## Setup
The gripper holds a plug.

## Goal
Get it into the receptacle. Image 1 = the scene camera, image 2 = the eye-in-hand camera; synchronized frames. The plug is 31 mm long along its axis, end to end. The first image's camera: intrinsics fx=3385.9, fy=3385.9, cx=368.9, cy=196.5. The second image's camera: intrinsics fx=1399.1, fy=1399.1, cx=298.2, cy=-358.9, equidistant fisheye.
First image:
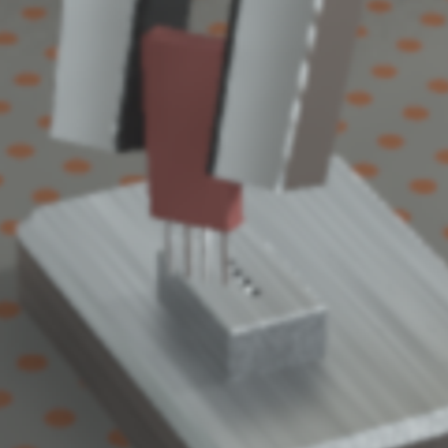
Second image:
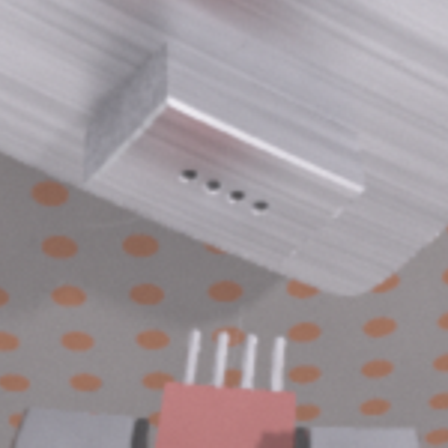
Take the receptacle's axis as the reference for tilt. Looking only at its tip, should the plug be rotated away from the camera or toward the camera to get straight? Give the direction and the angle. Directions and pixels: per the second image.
Toward the camera, 7°
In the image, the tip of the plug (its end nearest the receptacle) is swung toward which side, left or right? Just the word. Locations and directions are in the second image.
right
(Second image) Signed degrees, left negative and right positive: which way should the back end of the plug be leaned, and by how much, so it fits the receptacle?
+7°
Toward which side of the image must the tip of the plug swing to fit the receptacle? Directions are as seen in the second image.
Left
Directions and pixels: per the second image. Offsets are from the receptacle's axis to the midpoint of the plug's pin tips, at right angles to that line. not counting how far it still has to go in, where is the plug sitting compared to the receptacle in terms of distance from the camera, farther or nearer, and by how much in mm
farther, 12.5 mm
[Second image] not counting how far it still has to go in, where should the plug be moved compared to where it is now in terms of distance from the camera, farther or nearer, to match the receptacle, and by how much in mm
nearer, 12.5 mm
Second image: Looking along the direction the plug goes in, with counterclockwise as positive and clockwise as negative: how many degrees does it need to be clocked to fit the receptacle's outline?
-33°
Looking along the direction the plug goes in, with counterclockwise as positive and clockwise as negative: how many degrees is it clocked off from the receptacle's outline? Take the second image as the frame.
33°
